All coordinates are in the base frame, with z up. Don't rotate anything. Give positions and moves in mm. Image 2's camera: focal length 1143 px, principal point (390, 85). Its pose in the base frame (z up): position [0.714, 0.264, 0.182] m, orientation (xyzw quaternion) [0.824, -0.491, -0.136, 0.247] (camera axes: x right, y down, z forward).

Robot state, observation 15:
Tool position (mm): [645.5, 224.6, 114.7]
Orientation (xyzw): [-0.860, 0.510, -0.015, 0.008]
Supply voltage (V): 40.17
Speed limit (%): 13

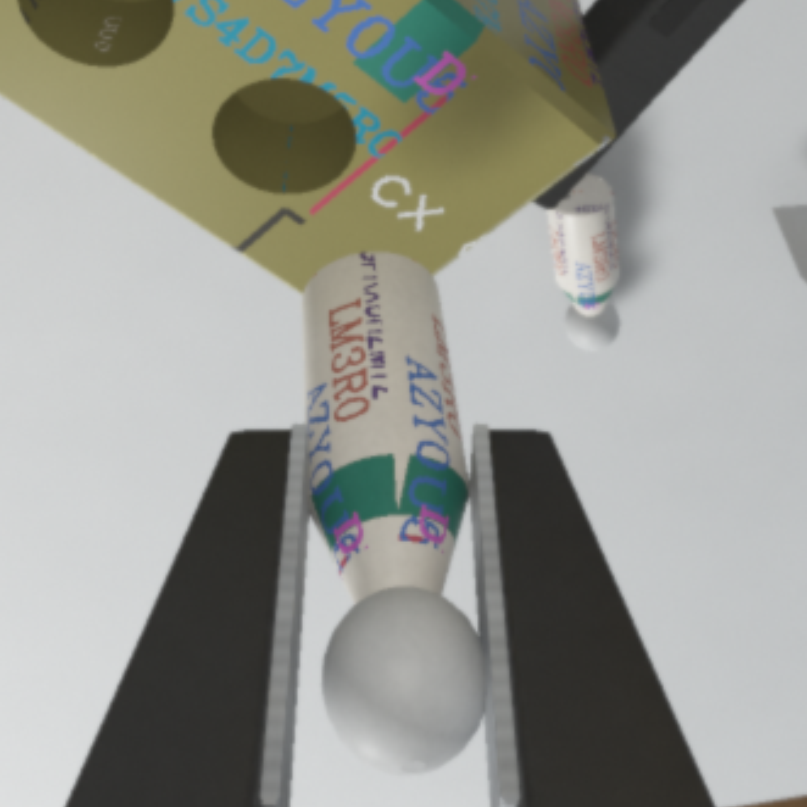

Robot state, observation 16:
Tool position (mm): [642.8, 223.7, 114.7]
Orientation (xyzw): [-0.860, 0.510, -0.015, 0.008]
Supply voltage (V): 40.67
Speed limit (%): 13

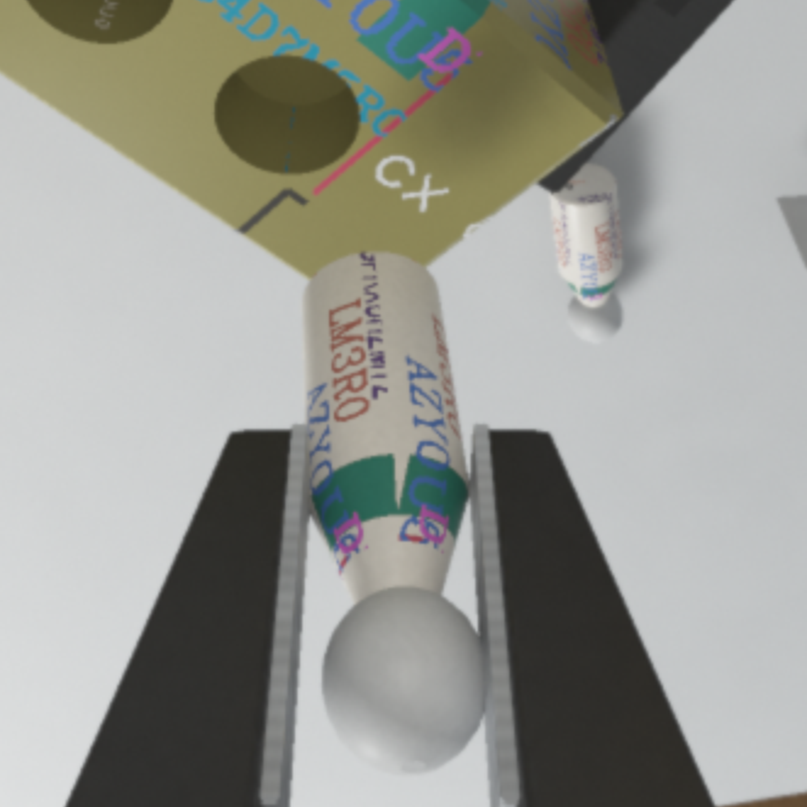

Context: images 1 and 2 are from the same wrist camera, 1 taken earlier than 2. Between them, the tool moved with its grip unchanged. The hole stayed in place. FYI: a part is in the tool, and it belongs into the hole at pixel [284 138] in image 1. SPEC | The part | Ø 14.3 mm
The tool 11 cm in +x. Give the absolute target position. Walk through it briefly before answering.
Now at [642.8, 223.7, 114.7]
Move by [110.0, 0.0, 0.0]
x: 642.8 + 110.0 = 752.8
y: 223.7 + 0.0 = 223.7
z: 114.7 + 0.0 = 114.7
Answer: [752.8, 223.7, 114.7]
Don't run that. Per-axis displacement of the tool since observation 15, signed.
[-2.7, -0.9, 0.0]
